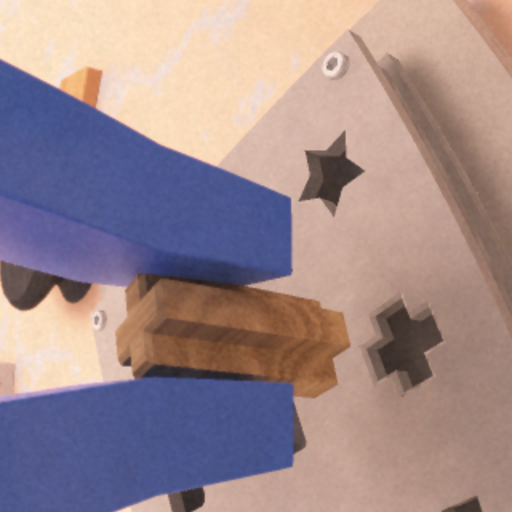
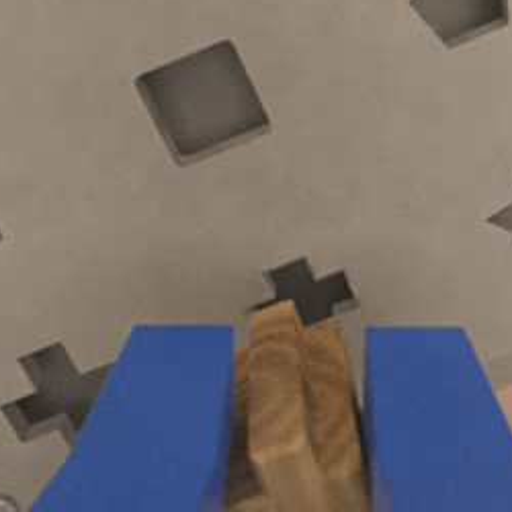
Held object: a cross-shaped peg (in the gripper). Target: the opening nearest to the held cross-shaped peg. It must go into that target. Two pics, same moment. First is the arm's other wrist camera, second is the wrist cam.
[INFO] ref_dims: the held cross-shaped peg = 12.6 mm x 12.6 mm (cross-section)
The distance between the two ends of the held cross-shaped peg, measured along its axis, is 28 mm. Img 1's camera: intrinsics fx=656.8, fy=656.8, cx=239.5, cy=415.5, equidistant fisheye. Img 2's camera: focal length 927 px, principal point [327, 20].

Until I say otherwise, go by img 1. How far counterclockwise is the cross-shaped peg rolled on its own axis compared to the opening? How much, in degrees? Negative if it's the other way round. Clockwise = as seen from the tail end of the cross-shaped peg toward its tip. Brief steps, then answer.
Across its tip, its midline runs from [313, 314] to [329, 387]
Matched to the opening, that would run from [311, 315] to [330, 386]
So it's rolled about 4° clockwise
Answer: -4

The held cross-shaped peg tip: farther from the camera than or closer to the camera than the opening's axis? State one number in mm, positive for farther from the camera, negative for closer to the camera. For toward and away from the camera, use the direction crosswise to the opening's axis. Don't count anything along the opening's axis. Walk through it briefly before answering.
Img 1: tip at [321, 349], opening at [400, 344]
Img 2: tip at [289, 352], opening at [304, 310]
Let g be the gap along the axis, d the offset away from img 1's camera, and s the offset downward in img 1
s ≈ 2.3 mm
In img 1 it looks 10.8 mm out along the axis: 0.59 g + 0.81 d - 0.02 s = 10.8
In img 2 it looks 4.5 mm out along the axis: 0.53 g - 0.83 d - 0.16 s = 4.5
Solving: g = 14.1 mm, d = 3.1 mm
Answer: 3.1

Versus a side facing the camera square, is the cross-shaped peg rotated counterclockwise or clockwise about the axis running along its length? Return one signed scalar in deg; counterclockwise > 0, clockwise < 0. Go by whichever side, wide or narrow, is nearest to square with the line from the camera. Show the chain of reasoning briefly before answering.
Across its tip, its midline runs from [313, 314] to [329, 387]
Square to the camera, that would run from [327, 310] to [315, 389]
So it's rolled about 31° counterclockwise
Answer: 31

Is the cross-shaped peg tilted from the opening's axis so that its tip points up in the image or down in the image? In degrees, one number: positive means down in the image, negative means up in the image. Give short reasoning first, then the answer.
Tip at [321, 349]
20 mm back along its center line: [195, 331]
If it were straight, that would be at [206, 338]
The difference has a component of 5.1 px up in the image
At about 8.3 px/mm, that's 5.1 / 8.3 = 0.6 mm
Its tail end leans asin(0.6 / 20) = 2° that way, so its tip points down in the image
Answer: 2

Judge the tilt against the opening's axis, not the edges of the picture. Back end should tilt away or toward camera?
toward

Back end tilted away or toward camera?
away

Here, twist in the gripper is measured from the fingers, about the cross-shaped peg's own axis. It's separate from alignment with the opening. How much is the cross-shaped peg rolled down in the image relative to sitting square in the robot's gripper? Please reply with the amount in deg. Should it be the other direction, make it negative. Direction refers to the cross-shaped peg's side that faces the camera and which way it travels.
-20

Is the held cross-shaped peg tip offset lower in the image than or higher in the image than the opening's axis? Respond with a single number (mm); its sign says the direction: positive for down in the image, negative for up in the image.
2.3

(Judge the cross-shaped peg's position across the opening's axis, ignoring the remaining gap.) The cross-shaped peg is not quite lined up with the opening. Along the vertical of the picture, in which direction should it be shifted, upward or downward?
Upward
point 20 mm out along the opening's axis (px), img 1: [309, 331]
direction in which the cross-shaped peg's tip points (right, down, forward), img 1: [0.83, 0.06, 0.55]
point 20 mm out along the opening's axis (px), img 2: [304, 411]
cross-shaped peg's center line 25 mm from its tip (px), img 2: [300, 490]
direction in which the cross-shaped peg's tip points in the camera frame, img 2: [-0.08, -0.13, 0.99]
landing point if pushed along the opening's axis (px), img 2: [291, 286]
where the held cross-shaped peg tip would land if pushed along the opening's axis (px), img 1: [382, 357]
